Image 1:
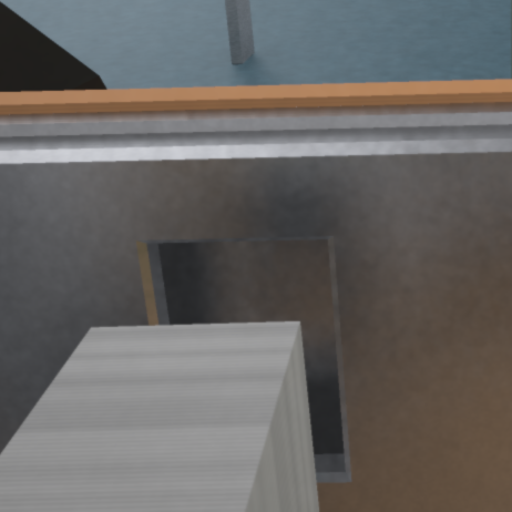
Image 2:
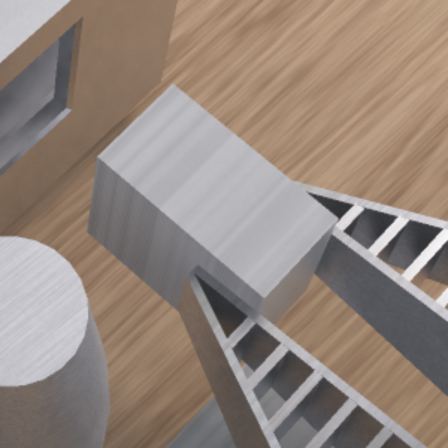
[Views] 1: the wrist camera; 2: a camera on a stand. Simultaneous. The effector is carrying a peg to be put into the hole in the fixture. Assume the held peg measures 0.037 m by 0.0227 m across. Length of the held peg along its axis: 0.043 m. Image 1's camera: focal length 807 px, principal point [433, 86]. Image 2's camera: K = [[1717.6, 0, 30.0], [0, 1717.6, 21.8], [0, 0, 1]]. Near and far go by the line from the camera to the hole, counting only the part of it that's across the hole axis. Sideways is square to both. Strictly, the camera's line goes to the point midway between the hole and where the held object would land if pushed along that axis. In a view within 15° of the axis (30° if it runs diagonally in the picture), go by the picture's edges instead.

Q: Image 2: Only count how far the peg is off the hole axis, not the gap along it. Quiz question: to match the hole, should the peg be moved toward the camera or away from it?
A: Away from it
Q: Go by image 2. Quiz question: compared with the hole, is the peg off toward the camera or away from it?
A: Toward it
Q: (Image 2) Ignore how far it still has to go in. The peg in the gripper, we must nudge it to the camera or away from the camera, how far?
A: Away from the camera, 4 mm.
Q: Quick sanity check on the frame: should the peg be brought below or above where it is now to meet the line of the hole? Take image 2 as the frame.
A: Below
